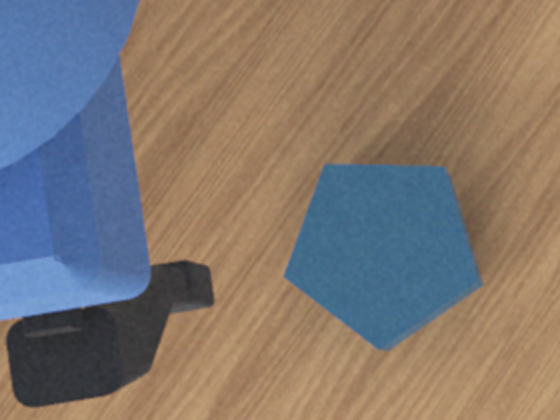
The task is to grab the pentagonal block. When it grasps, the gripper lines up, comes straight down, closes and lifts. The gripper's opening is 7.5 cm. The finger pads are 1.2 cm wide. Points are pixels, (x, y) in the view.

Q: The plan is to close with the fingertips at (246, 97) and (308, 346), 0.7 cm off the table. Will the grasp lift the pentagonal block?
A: No
